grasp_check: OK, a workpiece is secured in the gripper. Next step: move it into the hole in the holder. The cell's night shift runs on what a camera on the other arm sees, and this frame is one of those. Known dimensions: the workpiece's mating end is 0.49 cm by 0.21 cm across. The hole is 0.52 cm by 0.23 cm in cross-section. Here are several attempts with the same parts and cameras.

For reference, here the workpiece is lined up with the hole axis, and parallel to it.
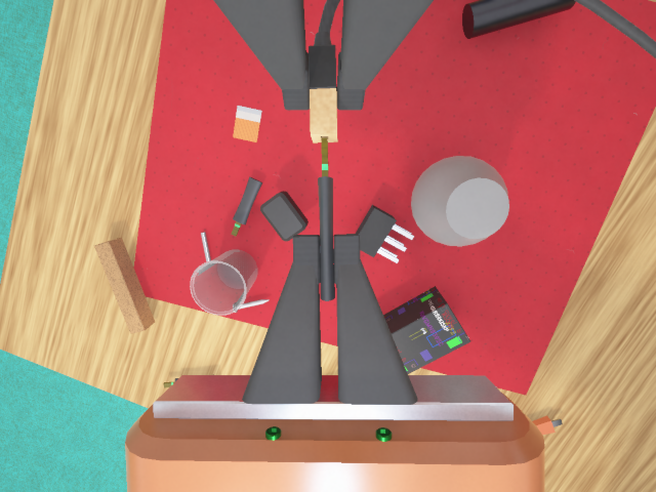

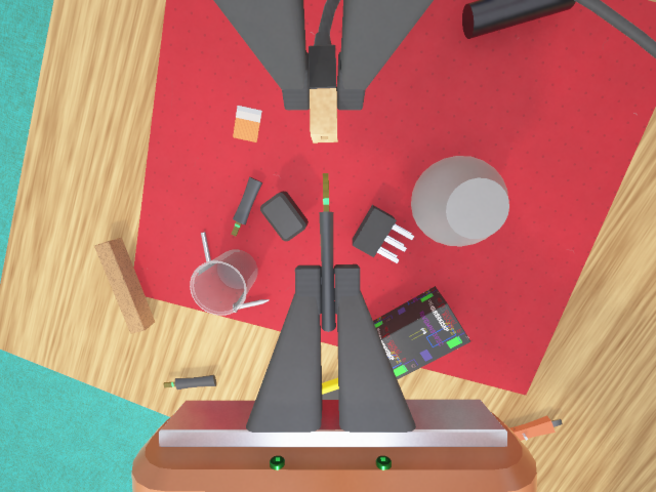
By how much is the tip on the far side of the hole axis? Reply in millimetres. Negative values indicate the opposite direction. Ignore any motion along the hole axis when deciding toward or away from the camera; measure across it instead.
+3
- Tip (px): (325, 174)
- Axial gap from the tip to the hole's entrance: 12 mm

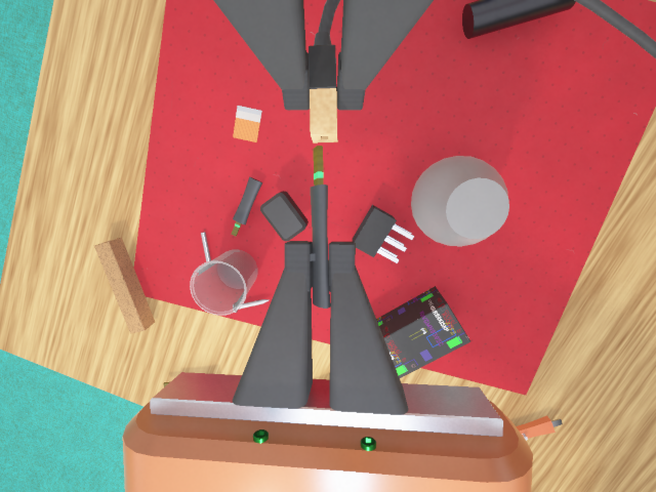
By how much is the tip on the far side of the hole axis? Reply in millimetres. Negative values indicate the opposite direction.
0
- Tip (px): (317, 147)
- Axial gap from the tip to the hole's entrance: 3 mm

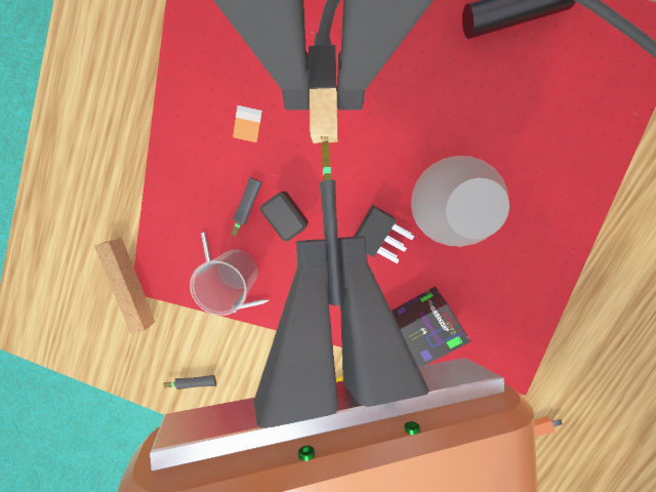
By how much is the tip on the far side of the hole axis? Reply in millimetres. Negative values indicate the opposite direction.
-1
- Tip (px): (324, 142)
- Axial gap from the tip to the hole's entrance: 2 mm

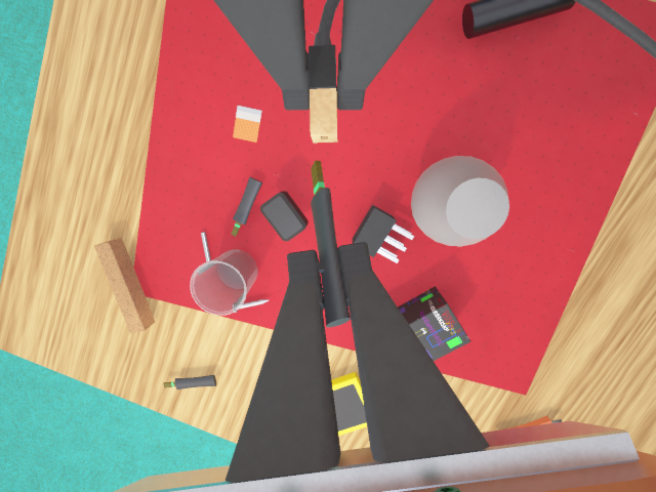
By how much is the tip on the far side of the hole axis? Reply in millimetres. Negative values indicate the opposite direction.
+1
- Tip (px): (315, 164)
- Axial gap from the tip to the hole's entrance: 9 mm

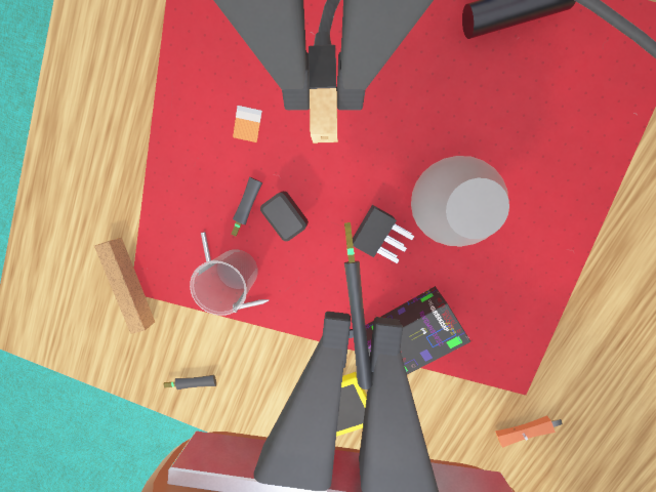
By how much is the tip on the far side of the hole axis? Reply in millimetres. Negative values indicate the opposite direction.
-1
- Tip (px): (347, 223)
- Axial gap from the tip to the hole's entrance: 30 mm

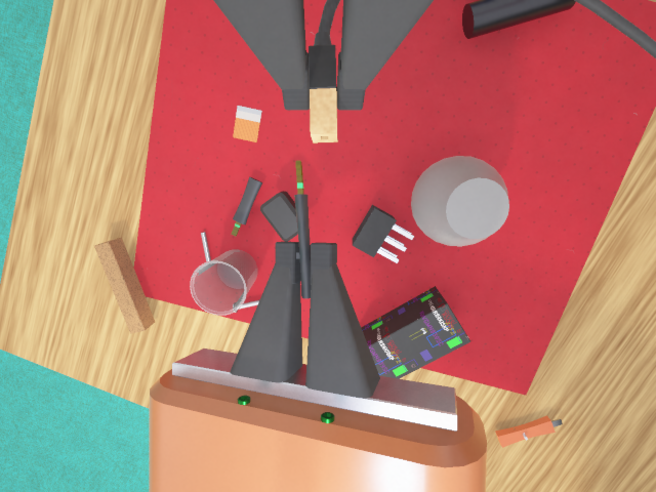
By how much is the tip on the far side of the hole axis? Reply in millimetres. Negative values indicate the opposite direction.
+21
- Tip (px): (298, 161)
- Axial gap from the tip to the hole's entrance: 4 mm
